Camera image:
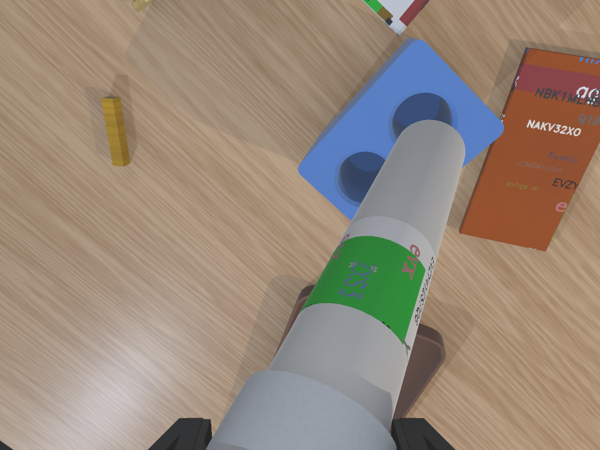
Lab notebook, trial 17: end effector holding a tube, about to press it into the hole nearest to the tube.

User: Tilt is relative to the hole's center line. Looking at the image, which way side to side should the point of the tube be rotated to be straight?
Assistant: Left
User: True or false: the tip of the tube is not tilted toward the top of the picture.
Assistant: False
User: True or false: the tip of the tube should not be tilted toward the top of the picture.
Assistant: True
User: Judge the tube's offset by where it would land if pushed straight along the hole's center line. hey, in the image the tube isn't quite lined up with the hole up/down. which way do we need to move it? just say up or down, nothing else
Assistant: up
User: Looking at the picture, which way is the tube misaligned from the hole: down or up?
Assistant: Down
